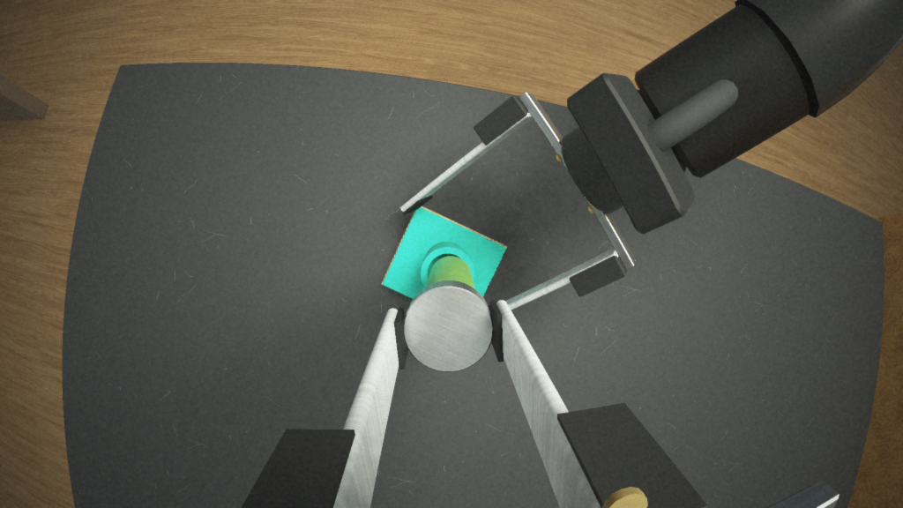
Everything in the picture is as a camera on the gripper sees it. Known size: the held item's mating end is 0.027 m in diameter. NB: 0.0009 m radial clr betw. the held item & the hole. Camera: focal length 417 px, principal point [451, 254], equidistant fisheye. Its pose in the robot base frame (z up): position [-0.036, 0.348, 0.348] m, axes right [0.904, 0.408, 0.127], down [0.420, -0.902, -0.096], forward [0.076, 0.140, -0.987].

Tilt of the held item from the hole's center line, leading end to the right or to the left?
right
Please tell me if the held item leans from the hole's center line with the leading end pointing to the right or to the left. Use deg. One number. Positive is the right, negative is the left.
2
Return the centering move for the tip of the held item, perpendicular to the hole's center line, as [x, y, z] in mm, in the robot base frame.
[-1.1, -1.7, -0.4]
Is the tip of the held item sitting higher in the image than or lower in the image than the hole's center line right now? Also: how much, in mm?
1.2 mm higher
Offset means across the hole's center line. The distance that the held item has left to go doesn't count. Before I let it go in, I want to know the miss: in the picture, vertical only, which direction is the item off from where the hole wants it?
Up
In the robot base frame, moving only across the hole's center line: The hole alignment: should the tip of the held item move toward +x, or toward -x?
-x
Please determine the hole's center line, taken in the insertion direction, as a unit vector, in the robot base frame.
[0.00, 0.23, -0.97]
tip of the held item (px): [450, 276]
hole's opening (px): [447, 273]
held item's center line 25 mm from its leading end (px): [450, 283]
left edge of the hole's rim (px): [427, 273]
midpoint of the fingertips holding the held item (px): [448, 325]
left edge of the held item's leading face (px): [430, 276]
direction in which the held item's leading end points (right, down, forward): [0.01, -0.12, 0.99]
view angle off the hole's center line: 10°
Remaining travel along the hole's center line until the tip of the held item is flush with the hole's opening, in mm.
Hard to tell when looking along the axis: about 14 to 44 mm. A look from the side would help.
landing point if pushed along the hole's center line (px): [450, 272]
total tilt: 2°
